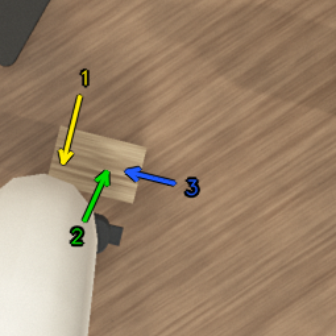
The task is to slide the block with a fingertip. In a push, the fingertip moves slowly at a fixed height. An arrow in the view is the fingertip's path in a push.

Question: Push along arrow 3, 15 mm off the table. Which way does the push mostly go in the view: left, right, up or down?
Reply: left

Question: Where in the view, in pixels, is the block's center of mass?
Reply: (96, 164)

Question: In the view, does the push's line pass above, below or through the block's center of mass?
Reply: Through it

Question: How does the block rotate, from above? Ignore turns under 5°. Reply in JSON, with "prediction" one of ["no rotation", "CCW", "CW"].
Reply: {"prediction": "no rotation"}
